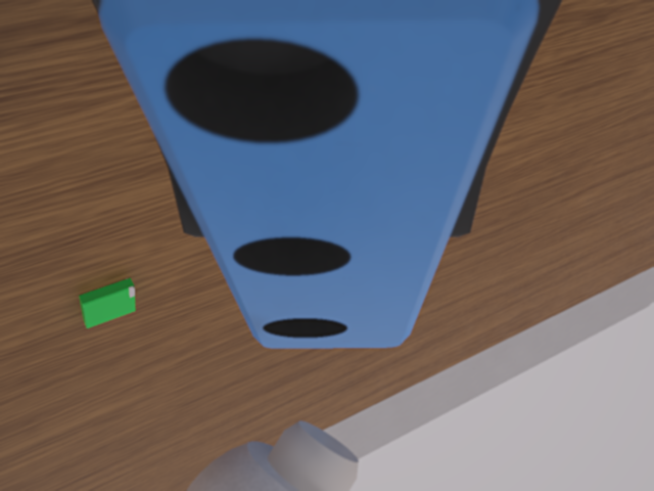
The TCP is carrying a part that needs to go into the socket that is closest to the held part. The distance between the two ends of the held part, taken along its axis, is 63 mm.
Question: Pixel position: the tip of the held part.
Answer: (328, 441)
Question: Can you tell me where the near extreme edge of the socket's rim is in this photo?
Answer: (304, 317)
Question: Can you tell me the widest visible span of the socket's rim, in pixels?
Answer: 85
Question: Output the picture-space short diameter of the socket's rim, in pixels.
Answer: 20
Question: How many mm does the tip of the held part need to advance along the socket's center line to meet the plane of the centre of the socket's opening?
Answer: 25.6 mm
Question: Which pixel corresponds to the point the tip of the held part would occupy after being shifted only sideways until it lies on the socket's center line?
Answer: (304, 445)
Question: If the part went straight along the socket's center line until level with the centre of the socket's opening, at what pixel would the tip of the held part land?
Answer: (327, 317)
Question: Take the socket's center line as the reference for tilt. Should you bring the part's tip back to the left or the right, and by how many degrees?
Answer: The left, 33°
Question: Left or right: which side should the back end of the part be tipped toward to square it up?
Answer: Right
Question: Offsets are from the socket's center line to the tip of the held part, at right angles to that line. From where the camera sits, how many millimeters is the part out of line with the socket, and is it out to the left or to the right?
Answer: 5.0 mm, to the right
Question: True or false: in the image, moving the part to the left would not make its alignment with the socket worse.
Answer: True
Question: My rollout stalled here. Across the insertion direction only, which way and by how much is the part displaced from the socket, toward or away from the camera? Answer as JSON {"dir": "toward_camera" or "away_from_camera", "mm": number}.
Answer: {"dir": "toward_camera", "mm": 9.9}
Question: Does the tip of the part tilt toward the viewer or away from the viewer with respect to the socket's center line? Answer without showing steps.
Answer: toward
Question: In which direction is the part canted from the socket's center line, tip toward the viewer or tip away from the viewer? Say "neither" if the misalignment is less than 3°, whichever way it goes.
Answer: toward
